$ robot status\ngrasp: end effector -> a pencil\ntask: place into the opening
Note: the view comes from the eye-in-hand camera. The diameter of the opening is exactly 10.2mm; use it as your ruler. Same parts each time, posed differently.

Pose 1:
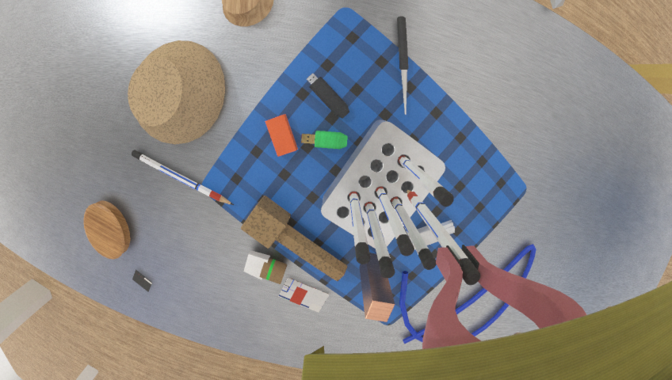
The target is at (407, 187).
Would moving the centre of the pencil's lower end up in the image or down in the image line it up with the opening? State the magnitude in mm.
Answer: 0 mm
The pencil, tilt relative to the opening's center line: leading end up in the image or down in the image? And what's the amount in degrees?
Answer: up, 1 degree
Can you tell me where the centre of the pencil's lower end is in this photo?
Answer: (407, 189)
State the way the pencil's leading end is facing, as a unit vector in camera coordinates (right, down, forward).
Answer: [0.00, -0.29, 0.96]

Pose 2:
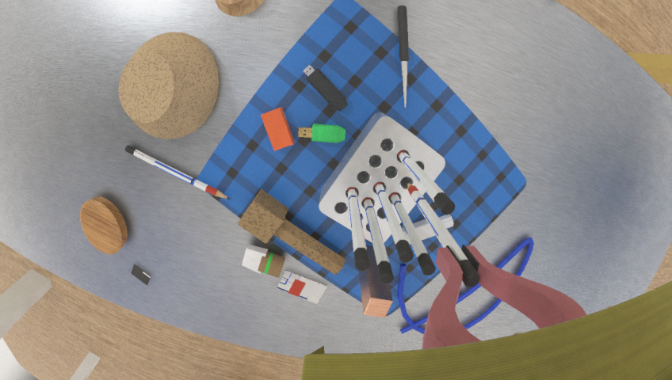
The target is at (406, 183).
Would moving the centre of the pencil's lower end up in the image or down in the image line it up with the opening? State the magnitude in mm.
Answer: down, 1 mm
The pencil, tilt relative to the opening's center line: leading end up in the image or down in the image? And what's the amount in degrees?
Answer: 0 degrees
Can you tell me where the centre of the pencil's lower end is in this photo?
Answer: (407, 183)
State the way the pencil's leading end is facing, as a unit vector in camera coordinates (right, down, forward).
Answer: [0.00, -0.34, 0.94]

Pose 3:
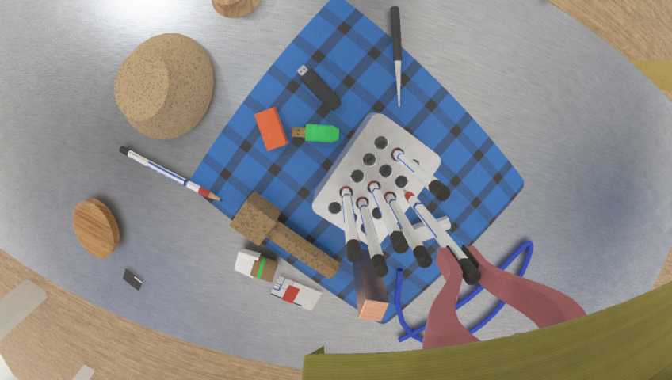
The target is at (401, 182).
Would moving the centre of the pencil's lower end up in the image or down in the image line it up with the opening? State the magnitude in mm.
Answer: up, 7 mm
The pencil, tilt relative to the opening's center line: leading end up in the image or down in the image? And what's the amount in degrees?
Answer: 0 degrees
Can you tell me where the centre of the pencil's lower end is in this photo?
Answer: (404, 190)
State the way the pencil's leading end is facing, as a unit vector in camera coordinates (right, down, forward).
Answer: [-0.02, -0.29, 0.96]

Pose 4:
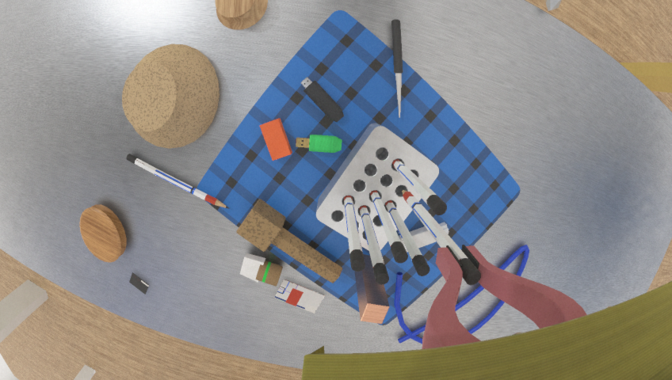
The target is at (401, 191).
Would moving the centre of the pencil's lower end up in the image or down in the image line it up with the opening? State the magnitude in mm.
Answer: down, 4 mm
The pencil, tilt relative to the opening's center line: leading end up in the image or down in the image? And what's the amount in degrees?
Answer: 0 degrees
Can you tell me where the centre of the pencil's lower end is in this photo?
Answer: (402, 190)
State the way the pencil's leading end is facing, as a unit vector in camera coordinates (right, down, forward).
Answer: [-0.03, -0.29, 0.96]
